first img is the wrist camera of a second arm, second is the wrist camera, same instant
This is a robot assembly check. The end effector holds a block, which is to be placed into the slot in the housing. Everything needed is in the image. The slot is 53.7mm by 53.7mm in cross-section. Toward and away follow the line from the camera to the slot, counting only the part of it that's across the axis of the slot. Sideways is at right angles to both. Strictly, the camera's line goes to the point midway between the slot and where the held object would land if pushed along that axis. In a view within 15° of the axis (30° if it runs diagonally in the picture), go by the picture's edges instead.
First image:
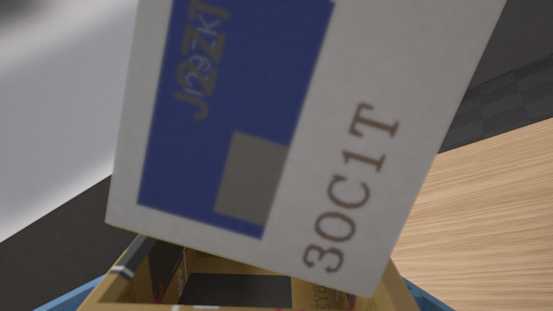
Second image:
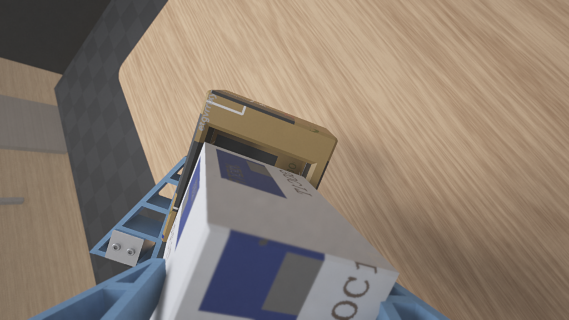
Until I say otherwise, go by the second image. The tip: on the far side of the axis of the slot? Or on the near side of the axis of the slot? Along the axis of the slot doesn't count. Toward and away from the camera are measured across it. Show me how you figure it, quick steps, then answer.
The second image: tip at x=237, y=207, slot at x=242, y=195
The first image: tip at x=255, y=206, slot at x=257, y=225
Let g be the gap along the axis, d the offset away from the second image's camera, and s the offset to the right in the second image
s ≈ -0.3 mm
In the second image it looks 6.4 mm out along the axis: 0.37 g + 0.93 d = 6.4
In the first image it looks 4.9 mm out along the axis: 0.85 g - 0.53 d - 0.06 s = 4.9
Solving: g = 8.0 mm, d = 3.7 mm
Final answer: Far side
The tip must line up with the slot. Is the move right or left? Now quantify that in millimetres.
Right, 0.3 mm
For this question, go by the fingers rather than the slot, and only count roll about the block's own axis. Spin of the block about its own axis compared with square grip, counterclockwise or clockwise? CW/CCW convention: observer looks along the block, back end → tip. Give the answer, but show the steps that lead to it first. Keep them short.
Across its tip, its midline runs from x=187, y=192 to x=281, y=220
Square in the fingers, that would run from x=184, y=210 to x=285, y=204
So it's rolled about 21° clockwise
Final answer: Clockwise
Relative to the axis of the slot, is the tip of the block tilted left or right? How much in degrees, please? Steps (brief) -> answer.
Tip at x=237, y=207
50 mm back along its center line: x=253, y=270
If it were straight, that would be at x=212, y=267
The difference has a component of 39.4 px right
At about 3.1 px/mm, that's 39.4 / 3.1 = 12.7 mm
Its back end leans asin(12.7 / 50) = 15° that way, so its tip points left
Final answer: Left, 15°
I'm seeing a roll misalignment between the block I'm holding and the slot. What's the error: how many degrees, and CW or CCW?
3° CW
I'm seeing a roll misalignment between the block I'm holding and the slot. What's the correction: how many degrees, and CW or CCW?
3° CCW
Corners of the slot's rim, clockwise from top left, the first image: x=191, y=184, x=334, y=188, x=383, y=303, x=112, y=295
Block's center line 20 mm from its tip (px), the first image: x=276, y=135
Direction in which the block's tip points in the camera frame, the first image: [-0.28, 0.93, 0.25]
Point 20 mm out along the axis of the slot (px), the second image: x=236, y=210
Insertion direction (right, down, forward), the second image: [0.00, -0.23, 0.97]
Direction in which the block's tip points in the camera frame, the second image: [-0.25, -0.26, 0.93]
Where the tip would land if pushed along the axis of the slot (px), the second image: x=239, y=201
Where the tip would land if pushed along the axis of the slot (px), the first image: x=255, y=233
